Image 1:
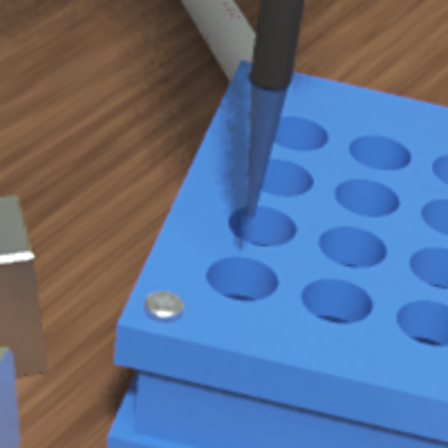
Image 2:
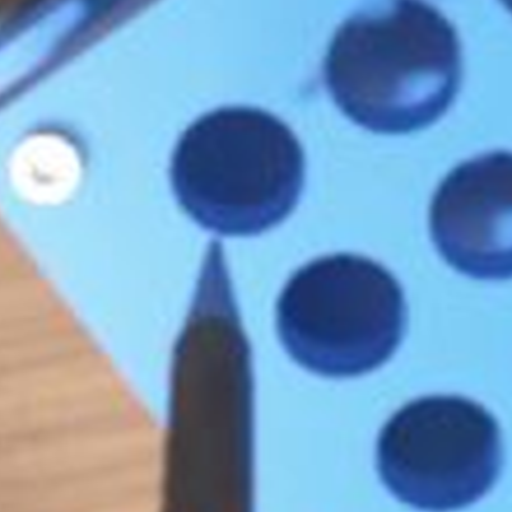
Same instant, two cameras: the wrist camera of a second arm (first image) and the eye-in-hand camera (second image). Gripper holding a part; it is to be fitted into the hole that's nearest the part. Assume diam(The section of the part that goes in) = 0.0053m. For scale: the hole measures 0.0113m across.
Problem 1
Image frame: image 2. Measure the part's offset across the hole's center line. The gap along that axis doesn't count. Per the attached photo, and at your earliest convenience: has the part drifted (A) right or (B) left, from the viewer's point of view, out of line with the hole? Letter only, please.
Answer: B
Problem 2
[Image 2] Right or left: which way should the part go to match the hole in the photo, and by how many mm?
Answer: Right, 1.7 mm
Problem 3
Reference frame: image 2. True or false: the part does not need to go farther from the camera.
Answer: True
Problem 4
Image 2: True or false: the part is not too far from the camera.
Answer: False
